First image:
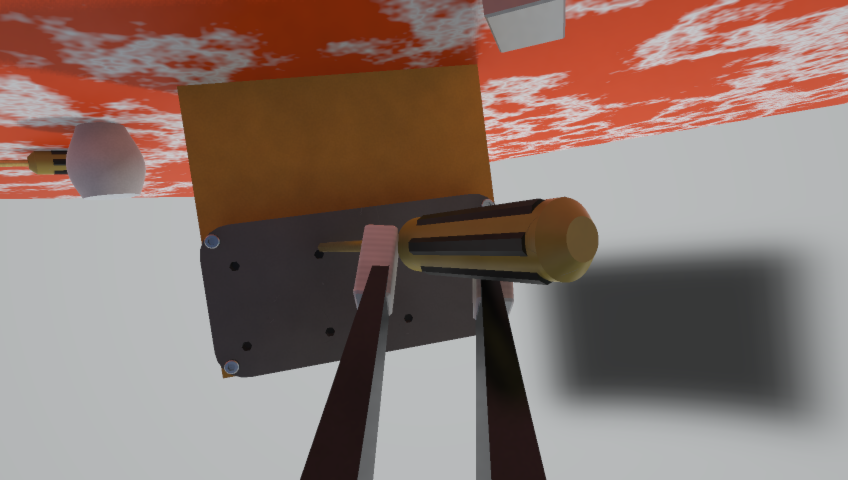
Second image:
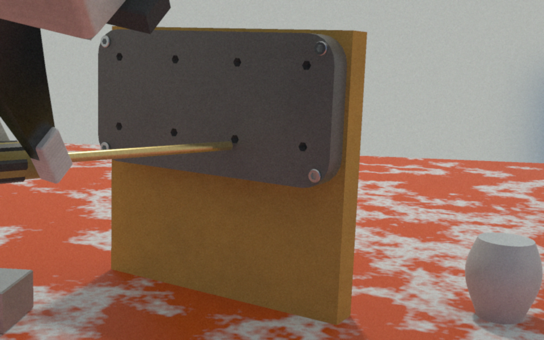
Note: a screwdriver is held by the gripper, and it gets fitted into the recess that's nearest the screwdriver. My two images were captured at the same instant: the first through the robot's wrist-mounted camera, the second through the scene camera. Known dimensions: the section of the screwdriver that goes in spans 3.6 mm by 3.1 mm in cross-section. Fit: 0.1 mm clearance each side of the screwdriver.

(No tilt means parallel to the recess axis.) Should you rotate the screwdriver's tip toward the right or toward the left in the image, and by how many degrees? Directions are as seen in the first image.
Toward the right, 19.4°

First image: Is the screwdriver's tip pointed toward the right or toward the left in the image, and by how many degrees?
Toward the left, 19.4°

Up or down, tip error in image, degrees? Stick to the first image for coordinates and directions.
Down 3.2°

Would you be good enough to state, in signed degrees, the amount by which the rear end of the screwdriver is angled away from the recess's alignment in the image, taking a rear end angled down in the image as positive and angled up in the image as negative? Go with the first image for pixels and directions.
-3.2°

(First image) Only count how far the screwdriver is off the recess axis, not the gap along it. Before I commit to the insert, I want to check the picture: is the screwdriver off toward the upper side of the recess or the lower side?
It's off toward the upper side in the picture.

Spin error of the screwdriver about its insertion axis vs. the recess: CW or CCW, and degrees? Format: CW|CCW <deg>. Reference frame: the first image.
CW 10.2

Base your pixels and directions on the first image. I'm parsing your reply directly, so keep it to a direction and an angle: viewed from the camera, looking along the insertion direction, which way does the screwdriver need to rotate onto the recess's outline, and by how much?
counterclockwise 10.2°

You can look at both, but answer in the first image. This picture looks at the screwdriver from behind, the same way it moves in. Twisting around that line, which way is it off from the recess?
Clockwise.

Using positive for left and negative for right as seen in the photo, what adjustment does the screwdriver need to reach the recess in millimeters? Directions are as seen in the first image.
+1 mm
